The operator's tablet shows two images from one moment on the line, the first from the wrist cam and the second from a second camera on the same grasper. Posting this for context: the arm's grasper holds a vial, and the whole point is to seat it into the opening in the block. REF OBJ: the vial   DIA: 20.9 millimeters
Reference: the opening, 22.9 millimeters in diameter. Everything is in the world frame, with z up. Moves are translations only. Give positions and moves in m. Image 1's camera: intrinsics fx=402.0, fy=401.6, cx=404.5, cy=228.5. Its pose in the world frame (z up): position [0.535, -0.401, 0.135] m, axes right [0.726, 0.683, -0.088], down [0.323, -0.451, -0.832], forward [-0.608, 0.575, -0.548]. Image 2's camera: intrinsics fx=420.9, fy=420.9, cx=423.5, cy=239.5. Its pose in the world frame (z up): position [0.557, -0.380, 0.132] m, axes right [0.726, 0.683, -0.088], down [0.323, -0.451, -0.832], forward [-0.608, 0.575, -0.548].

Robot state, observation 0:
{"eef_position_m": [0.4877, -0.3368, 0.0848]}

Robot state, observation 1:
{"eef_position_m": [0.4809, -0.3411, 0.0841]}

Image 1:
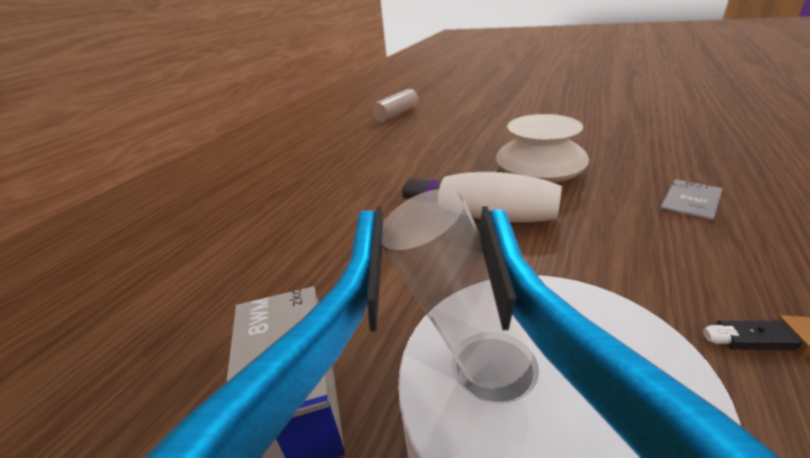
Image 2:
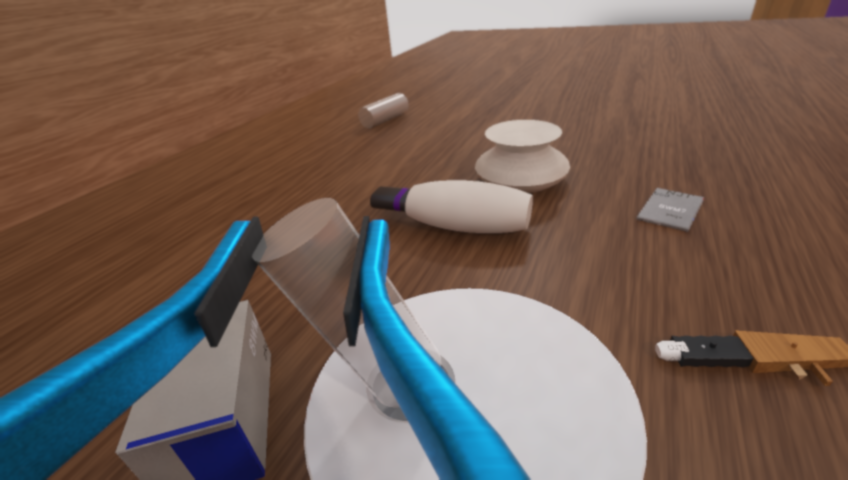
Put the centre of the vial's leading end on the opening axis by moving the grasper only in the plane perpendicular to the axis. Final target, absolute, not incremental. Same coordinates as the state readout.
[0.4793, -0.3396, 0.0841]
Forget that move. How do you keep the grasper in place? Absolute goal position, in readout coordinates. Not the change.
[0.4809, -0.3411, 0.0841]
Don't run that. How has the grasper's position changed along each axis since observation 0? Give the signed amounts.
[-0.0068, -0.0043, -0.0007]
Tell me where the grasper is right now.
[0.4809, -0.3411, 0.0841]
